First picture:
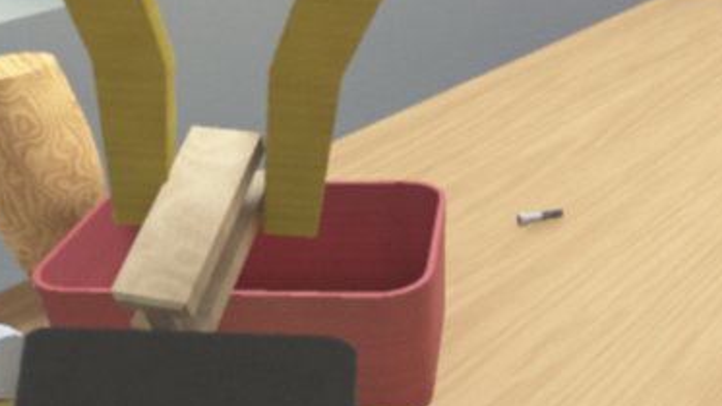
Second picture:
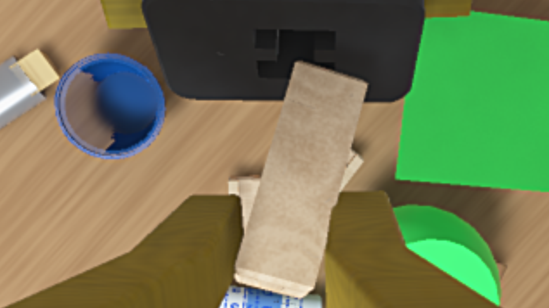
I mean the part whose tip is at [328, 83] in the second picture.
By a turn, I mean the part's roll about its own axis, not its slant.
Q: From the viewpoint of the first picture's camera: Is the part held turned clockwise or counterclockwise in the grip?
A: counterclockwise
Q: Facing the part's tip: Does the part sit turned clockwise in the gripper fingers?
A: no
